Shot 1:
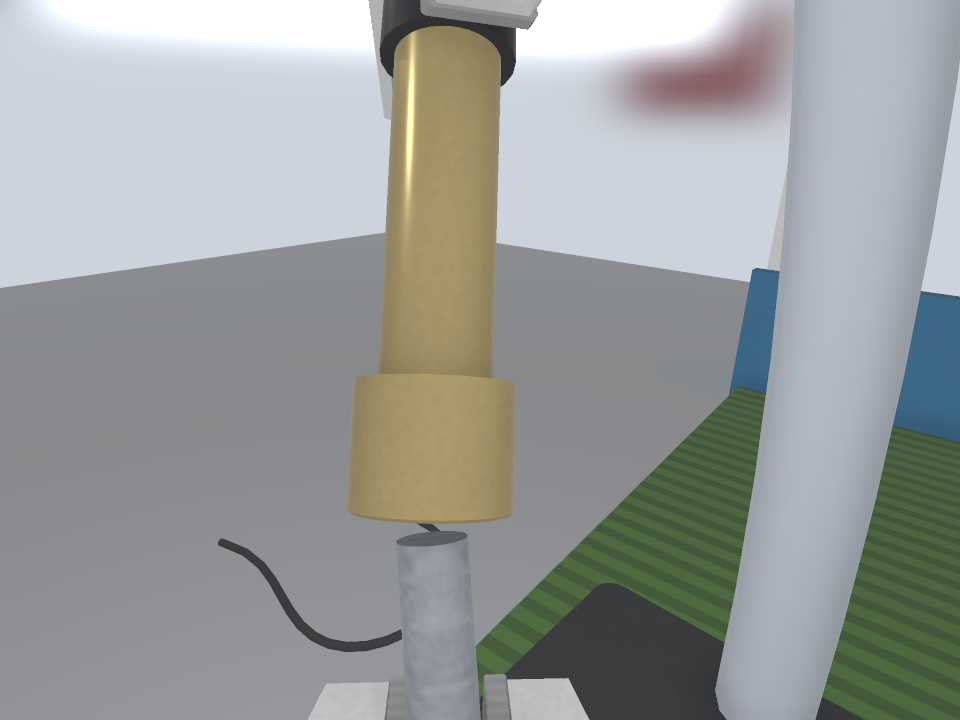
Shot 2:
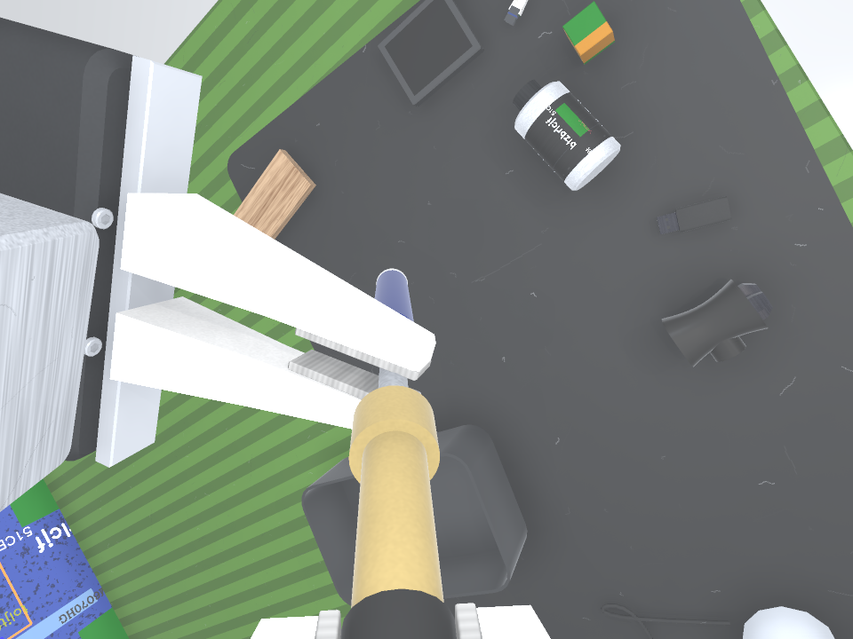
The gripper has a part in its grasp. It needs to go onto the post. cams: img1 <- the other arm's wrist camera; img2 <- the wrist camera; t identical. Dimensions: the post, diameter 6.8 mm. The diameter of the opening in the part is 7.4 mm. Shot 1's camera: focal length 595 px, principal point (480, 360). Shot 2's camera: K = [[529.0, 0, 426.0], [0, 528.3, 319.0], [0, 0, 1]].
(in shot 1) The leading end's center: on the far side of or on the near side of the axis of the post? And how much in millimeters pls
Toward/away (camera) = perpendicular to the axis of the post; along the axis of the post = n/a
far side, 0.1 mm
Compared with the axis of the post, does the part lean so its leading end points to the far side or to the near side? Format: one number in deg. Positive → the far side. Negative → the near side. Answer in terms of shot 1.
-1.6
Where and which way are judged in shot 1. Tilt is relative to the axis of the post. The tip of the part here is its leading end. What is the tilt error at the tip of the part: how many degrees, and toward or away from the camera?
1.6° toward the camera
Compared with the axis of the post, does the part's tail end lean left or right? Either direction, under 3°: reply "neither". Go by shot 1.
right
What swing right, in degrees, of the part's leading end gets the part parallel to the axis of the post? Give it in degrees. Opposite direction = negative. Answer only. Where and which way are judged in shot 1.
6.1
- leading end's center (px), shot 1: (430, 512)
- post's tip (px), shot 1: (432, 538)
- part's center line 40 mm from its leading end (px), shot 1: (445, 119)
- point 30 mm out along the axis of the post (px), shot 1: (411, 231)
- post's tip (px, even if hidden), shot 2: (393, 415)
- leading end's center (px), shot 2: (393, 420)
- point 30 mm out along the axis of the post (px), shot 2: (394, 502)
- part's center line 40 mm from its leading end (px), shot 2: (397, 589)
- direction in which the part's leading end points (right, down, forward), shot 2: [-0.07, -0.35, 0.93]
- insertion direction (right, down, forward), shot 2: [-0.06, -0.25, 0.97]
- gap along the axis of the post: 2.5 mm
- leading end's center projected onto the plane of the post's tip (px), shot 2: (393, 415)
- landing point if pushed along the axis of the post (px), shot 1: (432, 538)
